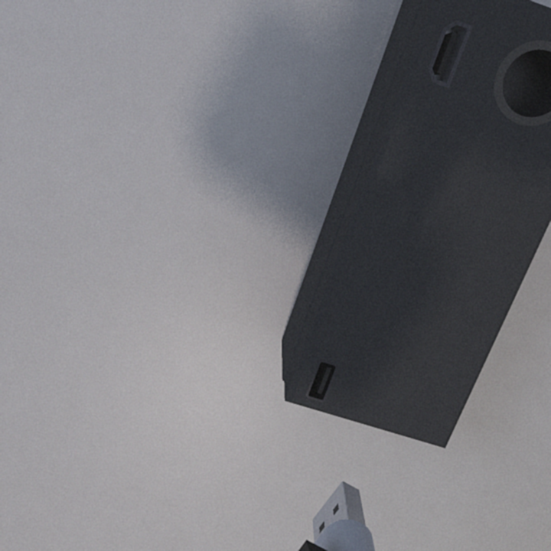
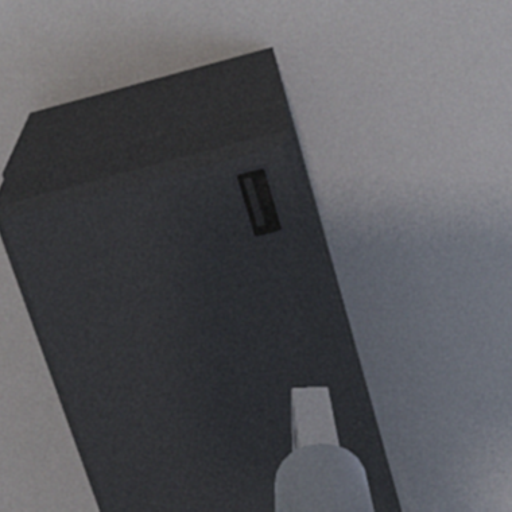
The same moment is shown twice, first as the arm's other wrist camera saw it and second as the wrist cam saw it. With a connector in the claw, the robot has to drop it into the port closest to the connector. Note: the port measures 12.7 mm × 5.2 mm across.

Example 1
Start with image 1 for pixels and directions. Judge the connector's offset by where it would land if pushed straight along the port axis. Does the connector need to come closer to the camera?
No.
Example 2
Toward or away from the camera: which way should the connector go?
Away from the camera
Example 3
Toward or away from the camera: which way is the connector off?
Toward the camera
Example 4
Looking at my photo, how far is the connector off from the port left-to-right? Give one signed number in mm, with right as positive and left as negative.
-1 mm
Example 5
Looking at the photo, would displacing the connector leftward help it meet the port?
No
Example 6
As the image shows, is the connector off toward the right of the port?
No
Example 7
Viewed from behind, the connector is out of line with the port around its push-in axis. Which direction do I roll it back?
Counterclockwise
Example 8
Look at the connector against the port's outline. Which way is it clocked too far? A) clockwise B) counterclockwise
A
